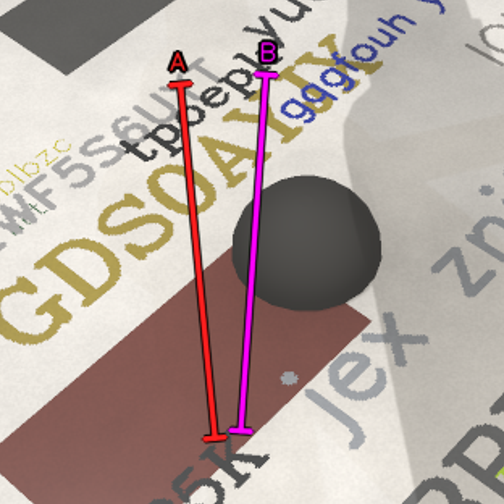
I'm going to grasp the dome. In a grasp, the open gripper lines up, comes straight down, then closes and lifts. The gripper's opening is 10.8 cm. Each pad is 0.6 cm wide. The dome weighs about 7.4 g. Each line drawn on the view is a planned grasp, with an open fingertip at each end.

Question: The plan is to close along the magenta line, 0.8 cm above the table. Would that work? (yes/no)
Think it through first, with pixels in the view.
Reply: Open fingertips: (240, 430) and (266, 74)
Way in: clear.
The fingers overlap it by 0.8 cm from their tips.
They meet a corner or a slope.
That's too steep for friction to hold.
Answer: no
